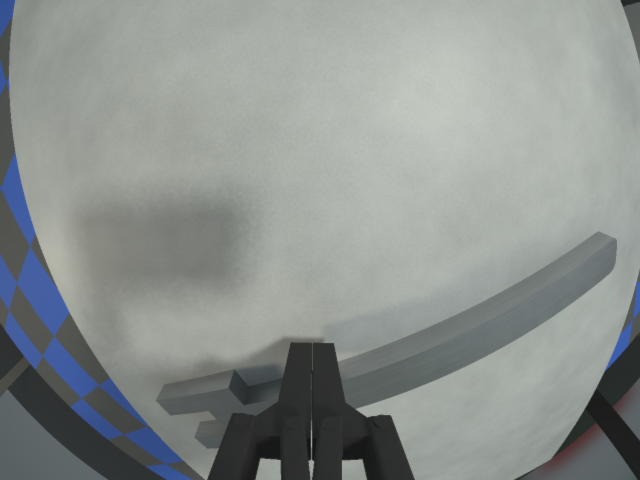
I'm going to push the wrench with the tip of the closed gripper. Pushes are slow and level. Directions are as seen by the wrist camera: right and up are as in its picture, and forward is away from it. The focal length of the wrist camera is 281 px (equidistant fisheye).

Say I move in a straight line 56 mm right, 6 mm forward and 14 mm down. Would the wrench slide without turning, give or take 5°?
Yes.

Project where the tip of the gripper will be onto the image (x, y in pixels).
(430, 373)

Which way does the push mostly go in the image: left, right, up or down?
right
